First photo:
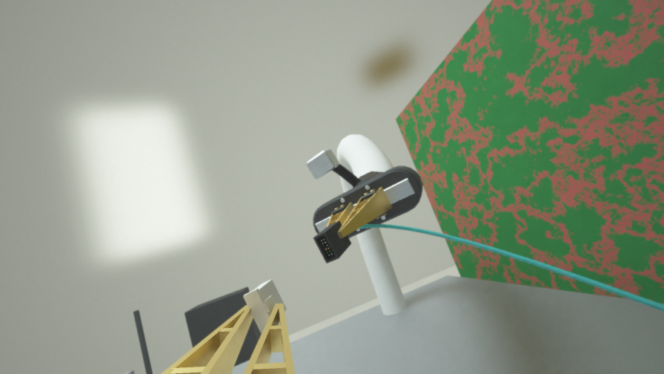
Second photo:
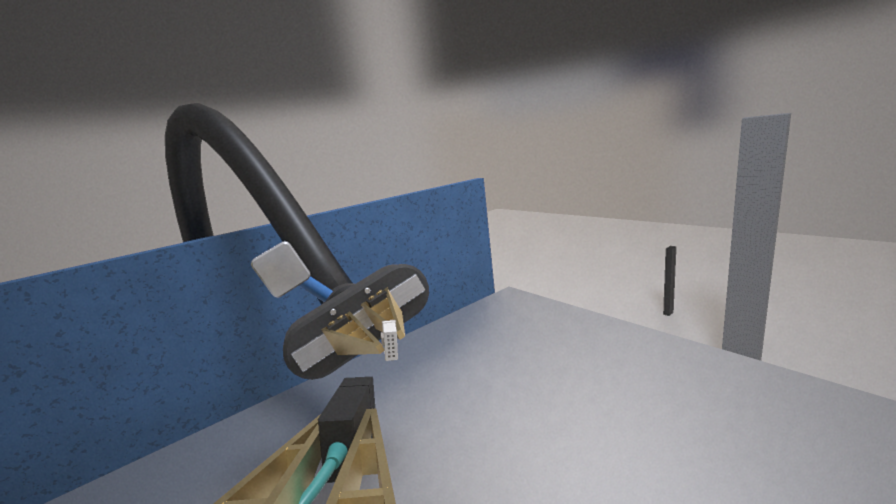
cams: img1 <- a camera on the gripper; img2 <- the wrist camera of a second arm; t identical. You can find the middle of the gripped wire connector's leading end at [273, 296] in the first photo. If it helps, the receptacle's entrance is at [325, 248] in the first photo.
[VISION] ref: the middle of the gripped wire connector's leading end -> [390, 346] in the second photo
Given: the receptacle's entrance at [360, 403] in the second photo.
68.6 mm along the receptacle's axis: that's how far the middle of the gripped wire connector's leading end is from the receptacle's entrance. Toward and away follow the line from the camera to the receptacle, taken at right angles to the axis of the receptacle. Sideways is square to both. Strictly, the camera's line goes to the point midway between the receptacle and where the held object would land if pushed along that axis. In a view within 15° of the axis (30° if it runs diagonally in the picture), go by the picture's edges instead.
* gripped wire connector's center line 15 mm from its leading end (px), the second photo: [389, 337]
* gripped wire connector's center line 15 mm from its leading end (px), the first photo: [260, 309]
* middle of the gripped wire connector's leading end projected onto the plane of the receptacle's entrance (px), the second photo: [365, 403]
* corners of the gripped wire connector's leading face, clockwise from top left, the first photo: [260, 284], [271, 278], [287, 309], [275, 314]
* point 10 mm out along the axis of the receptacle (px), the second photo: [366, 391]
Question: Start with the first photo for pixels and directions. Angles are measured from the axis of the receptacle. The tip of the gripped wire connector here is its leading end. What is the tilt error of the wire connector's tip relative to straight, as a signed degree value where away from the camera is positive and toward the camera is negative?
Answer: +11.8°
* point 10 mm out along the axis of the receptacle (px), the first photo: [320, 253]
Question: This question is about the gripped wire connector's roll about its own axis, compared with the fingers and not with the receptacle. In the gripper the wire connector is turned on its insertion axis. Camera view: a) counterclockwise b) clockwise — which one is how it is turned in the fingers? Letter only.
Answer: a
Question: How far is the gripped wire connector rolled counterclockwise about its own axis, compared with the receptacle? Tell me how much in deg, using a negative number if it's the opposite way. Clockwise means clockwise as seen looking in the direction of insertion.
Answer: 1.3
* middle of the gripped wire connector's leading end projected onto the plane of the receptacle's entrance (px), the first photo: [324, 249]
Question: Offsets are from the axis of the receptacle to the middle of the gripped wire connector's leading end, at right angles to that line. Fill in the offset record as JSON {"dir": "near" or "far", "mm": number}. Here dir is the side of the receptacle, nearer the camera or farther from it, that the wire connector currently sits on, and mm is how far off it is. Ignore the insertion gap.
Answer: {"dir": "far", "mm": 1.6}
